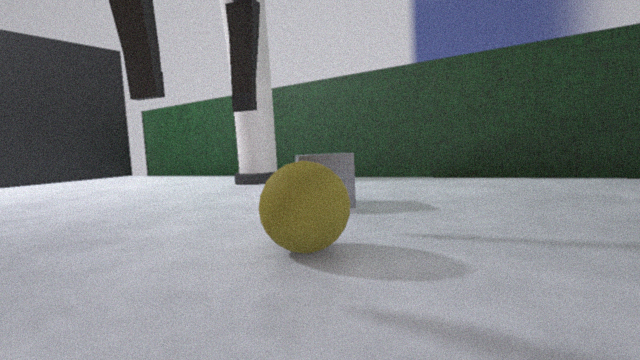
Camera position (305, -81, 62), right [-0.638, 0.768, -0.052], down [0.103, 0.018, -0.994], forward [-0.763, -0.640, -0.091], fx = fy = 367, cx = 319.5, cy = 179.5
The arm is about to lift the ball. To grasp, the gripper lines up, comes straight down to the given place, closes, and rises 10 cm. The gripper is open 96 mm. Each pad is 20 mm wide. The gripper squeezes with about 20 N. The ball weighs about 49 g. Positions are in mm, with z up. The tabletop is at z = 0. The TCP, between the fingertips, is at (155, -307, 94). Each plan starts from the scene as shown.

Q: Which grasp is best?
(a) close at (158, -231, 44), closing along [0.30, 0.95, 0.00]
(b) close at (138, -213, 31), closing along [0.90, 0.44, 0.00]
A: (b)

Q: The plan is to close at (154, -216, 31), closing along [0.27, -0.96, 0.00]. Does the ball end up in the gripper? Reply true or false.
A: true

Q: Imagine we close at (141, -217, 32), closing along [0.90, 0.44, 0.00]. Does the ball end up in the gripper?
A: Yes
